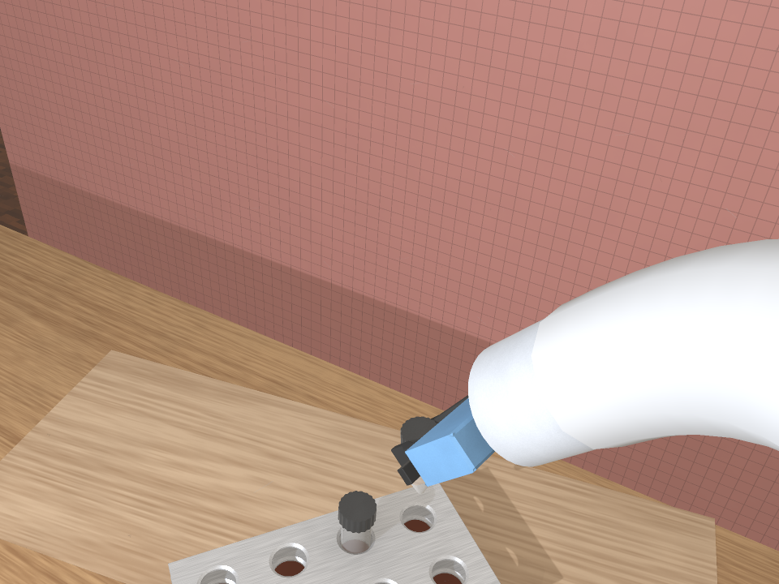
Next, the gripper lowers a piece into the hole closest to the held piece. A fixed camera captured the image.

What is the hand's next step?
Swing the piece's top 5 deg right and 3 deg away from the camera, pivoting on its bottom. Then guide it straight in.
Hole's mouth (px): (418, 517)
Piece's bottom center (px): (420, 490)
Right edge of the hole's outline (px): (434, 519)
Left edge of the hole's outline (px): (402, 514)
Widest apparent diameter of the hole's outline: 32 px
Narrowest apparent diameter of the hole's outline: 26 px
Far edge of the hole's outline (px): (419, 504)
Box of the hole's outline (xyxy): [402, 504, 434, 530]
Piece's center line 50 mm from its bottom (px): (420, 445)
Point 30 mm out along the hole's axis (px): (421, 491)
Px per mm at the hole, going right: 1.3
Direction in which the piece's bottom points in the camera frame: [0.03, 0.79, 0.61]
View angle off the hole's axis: 38 deg
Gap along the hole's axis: 30.1 mm
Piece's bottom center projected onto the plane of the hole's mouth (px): (417, 517)
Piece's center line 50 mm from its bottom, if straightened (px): (426, 443)
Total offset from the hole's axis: 0.6 mm
